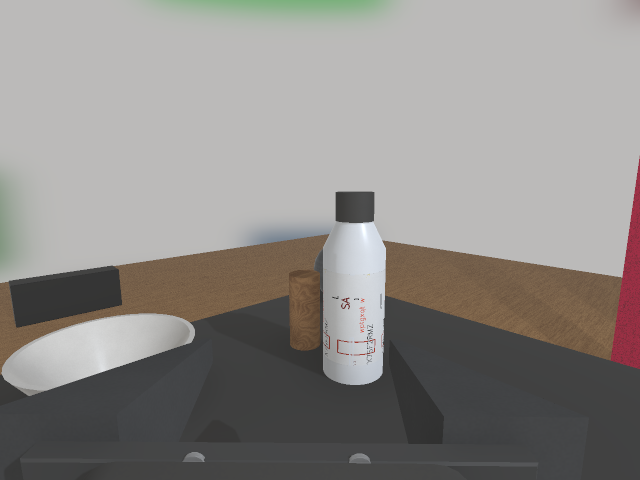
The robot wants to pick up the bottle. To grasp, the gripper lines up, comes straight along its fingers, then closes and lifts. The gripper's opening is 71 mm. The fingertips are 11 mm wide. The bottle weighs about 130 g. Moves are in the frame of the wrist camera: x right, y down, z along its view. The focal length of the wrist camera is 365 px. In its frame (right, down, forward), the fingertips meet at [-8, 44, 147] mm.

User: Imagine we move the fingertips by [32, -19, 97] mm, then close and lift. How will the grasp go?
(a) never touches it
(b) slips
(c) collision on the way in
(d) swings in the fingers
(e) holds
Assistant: a
